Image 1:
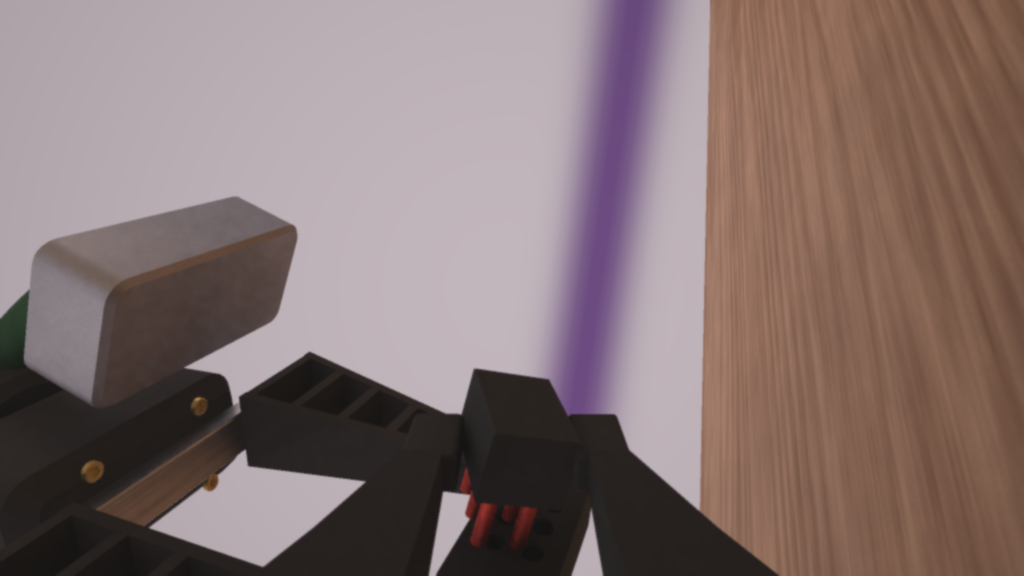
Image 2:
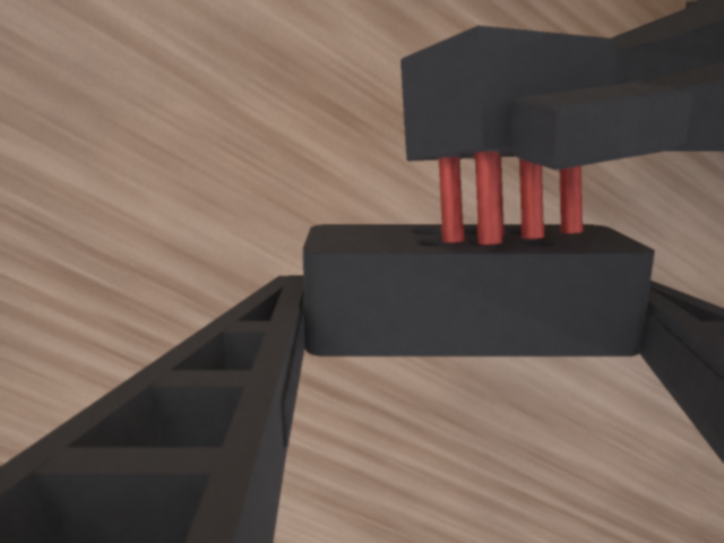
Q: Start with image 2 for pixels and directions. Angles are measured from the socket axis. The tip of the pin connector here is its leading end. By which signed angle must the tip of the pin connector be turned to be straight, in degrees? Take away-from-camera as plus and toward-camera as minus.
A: +7.5°
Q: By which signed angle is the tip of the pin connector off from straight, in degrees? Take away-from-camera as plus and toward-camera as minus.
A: -7.5°
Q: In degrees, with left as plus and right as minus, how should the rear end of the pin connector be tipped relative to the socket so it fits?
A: -6.1°
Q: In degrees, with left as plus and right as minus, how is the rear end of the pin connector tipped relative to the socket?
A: +6.1°
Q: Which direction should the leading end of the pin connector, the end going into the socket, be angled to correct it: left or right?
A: left
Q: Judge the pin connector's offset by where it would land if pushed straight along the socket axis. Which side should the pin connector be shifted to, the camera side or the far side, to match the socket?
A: The far side, 5.6 mm.
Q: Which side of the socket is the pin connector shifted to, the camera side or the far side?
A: The camera side, 5.6 mm.
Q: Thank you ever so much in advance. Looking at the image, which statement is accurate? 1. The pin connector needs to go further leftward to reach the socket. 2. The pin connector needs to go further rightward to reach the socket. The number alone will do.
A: 1
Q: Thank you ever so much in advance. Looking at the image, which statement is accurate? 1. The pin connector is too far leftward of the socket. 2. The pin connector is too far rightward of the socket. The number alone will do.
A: 2
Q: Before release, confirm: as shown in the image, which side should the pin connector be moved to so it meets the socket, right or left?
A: Left
